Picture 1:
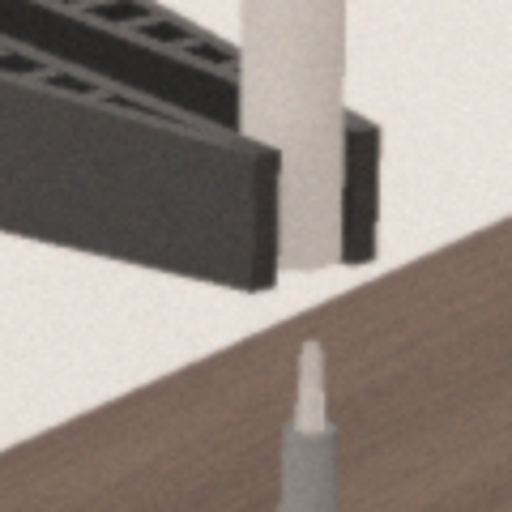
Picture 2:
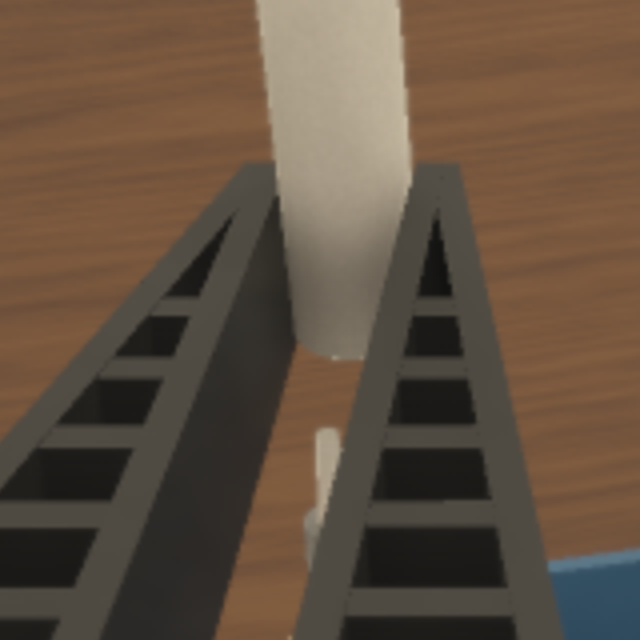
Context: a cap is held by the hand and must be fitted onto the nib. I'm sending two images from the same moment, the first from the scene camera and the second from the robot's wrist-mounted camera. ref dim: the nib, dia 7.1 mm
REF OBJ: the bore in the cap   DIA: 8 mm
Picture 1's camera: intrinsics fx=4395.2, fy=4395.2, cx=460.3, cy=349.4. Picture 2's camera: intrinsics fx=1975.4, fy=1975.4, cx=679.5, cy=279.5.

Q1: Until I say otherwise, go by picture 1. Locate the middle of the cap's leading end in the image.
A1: (290, 256)
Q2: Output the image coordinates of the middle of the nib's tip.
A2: (311, 344)
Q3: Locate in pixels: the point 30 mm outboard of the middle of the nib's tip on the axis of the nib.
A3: (315, 100)
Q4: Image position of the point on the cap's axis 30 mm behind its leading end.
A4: (293, 6)
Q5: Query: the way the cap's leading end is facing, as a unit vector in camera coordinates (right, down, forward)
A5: [-0.03, 0.94, 0.33]
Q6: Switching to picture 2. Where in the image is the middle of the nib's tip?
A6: (326, 434)
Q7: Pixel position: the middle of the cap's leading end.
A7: (358, 327)
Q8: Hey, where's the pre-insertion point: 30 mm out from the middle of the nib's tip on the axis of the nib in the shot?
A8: (297, 157)
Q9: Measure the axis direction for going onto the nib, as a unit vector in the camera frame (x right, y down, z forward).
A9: [0.00, 0.86, 0.51]
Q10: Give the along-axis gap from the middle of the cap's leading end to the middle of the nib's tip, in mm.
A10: 11.9 mm
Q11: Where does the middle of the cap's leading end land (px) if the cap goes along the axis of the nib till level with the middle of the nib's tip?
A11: (368, 431)
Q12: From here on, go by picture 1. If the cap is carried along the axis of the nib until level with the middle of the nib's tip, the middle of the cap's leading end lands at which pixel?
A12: (288, 352)
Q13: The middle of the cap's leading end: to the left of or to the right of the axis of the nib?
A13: Left
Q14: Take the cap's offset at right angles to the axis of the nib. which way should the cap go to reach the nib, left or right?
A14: right
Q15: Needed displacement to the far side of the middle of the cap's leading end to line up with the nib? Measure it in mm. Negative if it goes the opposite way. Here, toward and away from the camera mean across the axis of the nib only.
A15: 3.0
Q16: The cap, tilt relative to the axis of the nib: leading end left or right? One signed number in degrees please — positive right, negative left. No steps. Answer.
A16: 0
